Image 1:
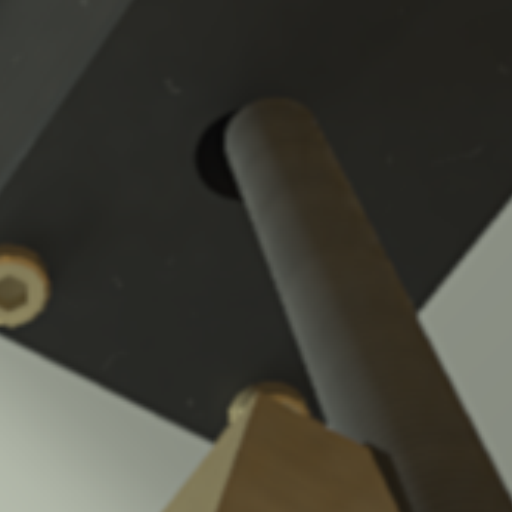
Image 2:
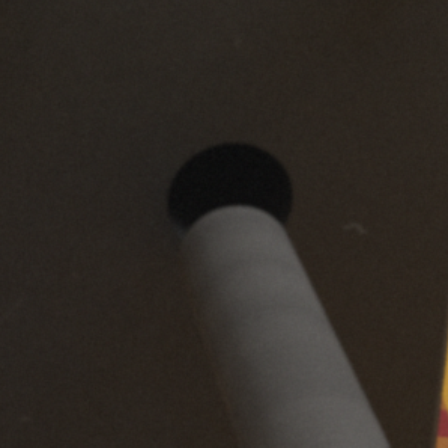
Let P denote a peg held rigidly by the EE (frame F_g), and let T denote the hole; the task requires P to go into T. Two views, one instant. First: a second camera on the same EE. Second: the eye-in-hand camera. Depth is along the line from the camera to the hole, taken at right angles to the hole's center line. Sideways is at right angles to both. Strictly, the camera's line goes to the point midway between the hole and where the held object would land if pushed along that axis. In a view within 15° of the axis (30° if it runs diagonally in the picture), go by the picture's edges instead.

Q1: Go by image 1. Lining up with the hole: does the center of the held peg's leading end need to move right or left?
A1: Left
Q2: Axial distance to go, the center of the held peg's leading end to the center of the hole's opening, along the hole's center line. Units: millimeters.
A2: 2.1 mm
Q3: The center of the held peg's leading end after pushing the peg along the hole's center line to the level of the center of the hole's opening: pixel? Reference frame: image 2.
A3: (227, 241)
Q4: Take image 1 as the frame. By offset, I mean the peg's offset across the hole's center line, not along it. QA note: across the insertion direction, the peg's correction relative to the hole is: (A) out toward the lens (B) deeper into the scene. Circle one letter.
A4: B
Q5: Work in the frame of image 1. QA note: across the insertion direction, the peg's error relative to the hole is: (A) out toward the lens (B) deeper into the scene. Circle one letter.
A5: A
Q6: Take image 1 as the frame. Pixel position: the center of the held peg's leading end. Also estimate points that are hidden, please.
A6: (272, 139)
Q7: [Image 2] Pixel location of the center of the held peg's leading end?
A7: (234, 256)
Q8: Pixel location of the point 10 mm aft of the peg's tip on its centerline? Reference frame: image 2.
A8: (270, 343)
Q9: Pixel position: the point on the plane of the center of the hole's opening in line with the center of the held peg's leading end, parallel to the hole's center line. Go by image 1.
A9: (267, 126)
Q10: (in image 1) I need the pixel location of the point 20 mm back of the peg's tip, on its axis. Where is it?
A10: (342, 295)
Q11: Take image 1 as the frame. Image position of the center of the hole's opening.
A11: (246, 155)
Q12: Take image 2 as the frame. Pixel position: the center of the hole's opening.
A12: (230, 200)
